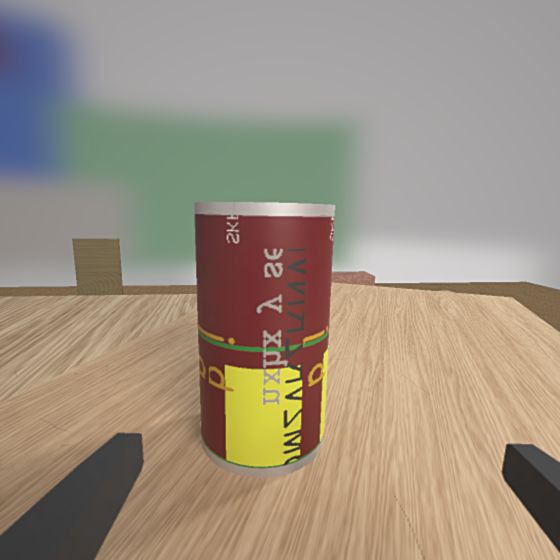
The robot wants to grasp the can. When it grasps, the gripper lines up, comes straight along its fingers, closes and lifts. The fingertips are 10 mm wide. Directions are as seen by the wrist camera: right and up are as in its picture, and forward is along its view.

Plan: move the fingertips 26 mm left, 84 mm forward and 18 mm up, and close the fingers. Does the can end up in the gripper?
Yes.

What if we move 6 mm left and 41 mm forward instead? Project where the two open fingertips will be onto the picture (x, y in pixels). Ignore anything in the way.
[171, 393] and [413, 399]

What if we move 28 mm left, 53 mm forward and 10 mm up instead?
[126, 357] and [346, 362]

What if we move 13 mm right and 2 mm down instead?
[195, 455] and [557, 465]

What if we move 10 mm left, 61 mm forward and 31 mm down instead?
[177, 451] and [386, 457]

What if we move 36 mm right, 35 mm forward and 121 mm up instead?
[287, 52] and [543, 55]

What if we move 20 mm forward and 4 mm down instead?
[168, 429] and [460, 437]

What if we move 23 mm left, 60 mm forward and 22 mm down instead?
[144, 431] and [353, 437]

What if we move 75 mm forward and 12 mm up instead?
[207, 344] and [397, 348]
